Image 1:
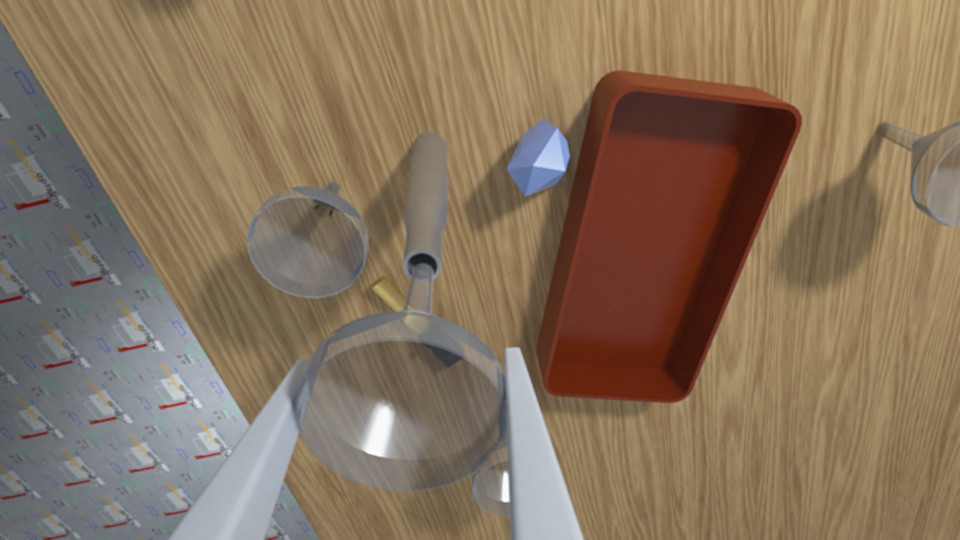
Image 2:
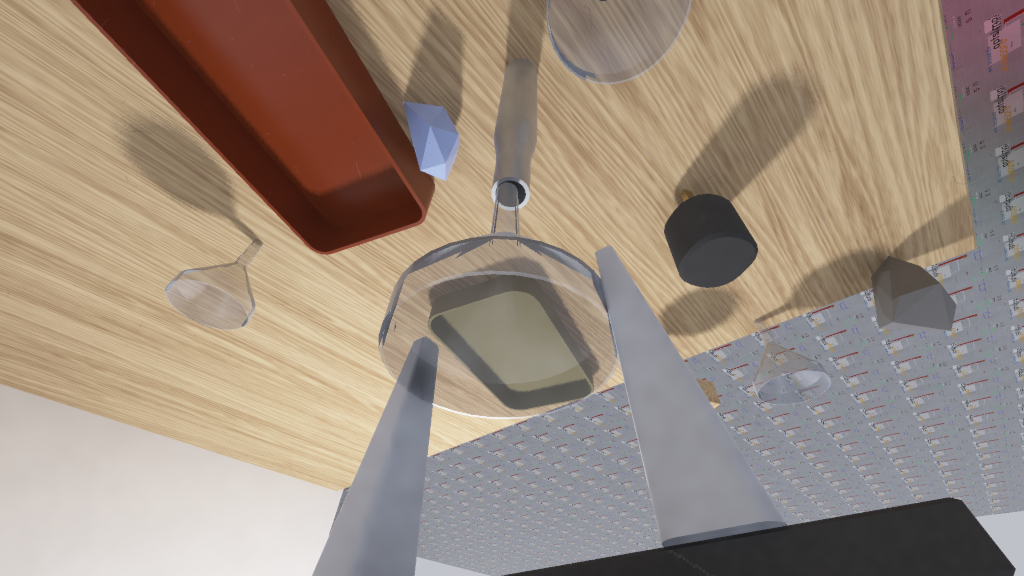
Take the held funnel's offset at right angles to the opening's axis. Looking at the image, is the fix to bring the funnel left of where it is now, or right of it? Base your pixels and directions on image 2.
The fix is to bring it right.
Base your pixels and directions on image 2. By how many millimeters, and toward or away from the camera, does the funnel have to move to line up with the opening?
1 mm away from the camera.
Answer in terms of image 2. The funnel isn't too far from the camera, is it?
No, it isn't.
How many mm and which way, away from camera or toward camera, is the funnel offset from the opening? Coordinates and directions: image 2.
1 mm toward the camera.
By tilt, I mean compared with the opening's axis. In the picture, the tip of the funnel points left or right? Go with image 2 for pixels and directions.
left
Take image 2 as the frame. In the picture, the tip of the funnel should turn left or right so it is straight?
right
